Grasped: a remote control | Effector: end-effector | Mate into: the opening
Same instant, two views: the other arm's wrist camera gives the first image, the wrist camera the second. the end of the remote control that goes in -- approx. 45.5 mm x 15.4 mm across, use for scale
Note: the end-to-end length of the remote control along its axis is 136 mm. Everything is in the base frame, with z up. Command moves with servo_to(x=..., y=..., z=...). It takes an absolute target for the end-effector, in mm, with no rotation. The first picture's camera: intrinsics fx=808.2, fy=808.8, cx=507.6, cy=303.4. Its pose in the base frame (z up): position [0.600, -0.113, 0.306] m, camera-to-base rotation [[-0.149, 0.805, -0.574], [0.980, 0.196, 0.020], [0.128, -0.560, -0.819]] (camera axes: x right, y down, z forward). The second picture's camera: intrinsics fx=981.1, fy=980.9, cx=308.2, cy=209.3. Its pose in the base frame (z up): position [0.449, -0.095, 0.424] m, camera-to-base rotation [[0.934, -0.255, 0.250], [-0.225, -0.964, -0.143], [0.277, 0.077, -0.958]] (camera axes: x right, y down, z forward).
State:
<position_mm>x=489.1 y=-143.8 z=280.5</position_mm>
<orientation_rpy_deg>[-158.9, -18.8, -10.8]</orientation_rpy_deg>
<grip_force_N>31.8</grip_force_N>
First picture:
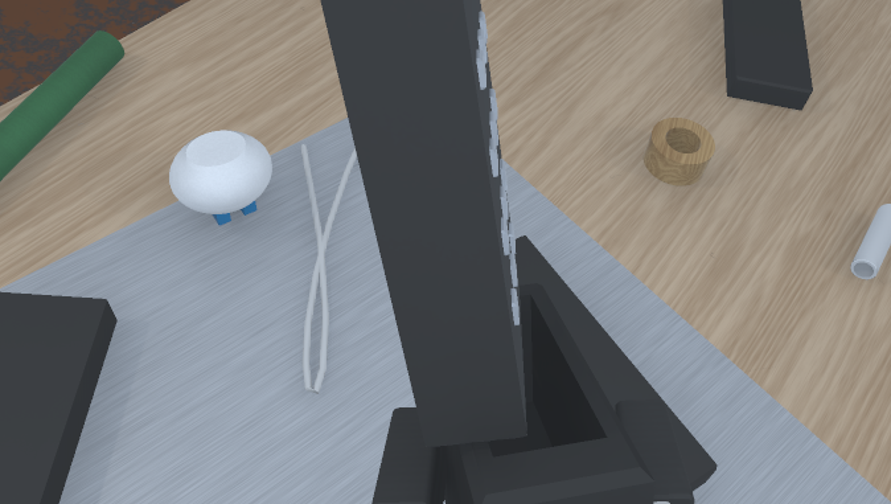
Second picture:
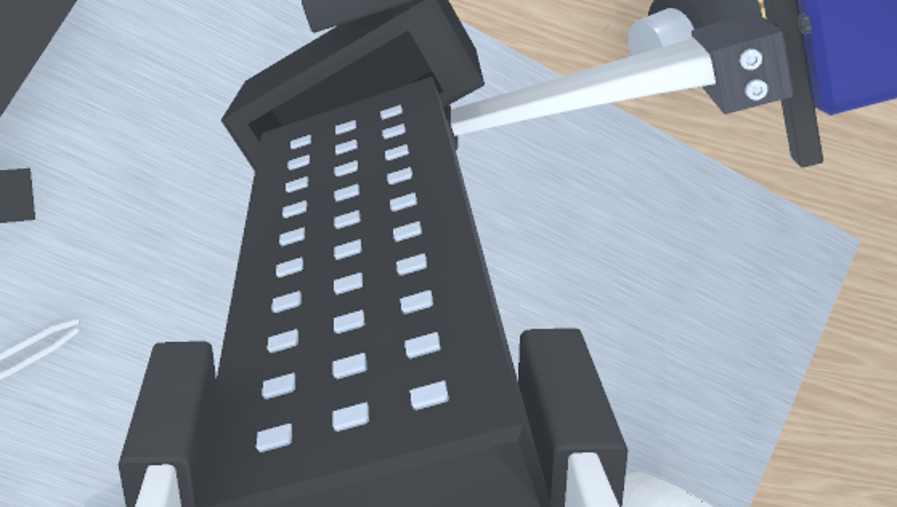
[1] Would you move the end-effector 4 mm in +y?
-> servo_to(x=489.1, y=-139.8, z=280.5)
